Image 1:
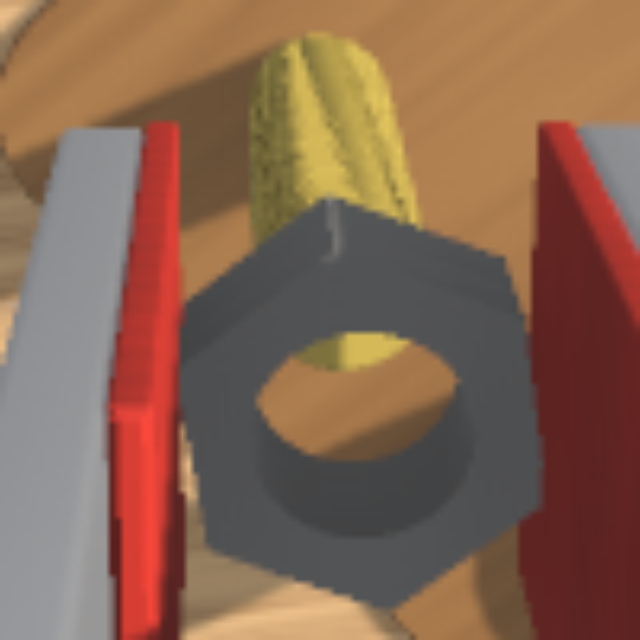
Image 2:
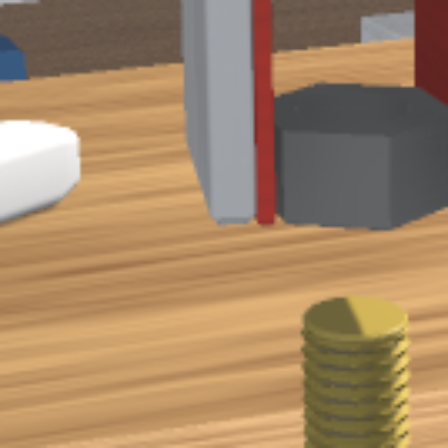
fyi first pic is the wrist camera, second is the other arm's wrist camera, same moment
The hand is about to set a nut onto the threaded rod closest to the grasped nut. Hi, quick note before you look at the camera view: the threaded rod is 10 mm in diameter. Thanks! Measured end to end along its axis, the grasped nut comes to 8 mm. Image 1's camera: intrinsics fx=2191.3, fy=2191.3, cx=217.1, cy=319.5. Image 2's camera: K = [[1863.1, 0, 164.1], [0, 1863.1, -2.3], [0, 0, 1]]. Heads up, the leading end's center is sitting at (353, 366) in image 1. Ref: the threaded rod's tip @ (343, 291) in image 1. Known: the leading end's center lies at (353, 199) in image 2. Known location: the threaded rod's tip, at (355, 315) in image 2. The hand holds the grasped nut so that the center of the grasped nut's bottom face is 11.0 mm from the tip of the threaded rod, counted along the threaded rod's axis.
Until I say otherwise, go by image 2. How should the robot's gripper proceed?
It's lined up and straight, so push it straight on.
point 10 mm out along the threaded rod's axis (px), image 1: (352, 361)
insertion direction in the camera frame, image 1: [0.01, -0.36, 0.93]
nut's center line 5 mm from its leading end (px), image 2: (353, 145)
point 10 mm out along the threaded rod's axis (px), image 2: (354, 210)
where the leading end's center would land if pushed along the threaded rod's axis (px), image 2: (355, 314)
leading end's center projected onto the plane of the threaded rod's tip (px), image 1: (343, 289)
